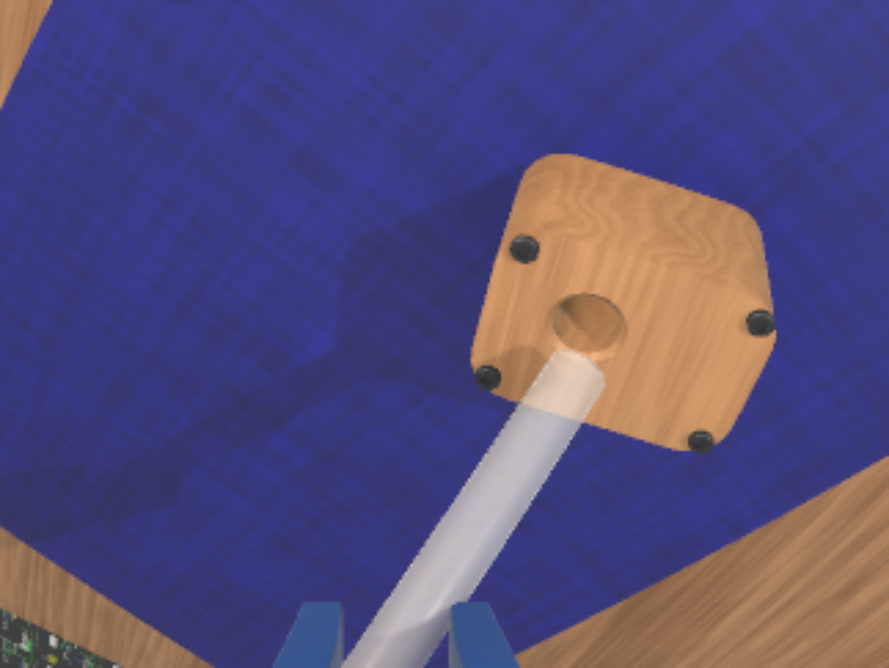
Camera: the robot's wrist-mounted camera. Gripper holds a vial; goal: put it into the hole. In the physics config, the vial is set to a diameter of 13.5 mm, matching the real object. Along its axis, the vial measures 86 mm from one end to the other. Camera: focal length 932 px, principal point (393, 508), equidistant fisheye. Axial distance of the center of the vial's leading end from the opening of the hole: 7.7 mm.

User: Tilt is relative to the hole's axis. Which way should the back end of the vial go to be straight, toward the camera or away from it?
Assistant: Toward the camera, by 23°.
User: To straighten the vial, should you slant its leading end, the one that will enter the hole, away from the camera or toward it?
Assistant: away
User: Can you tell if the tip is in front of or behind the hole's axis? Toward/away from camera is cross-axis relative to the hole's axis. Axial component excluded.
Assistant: behind
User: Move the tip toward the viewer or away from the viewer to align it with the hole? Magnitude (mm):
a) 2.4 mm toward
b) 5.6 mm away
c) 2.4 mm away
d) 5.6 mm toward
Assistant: d
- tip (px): (580, 367)
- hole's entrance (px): (586, 328)
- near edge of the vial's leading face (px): (578, 352)
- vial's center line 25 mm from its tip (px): (523, 454)
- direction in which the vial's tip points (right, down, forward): [0.55, -0.79, 0.25]
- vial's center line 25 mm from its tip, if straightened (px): (568, 440)
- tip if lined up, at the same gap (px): (583, 347)
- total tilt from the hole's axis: 31°
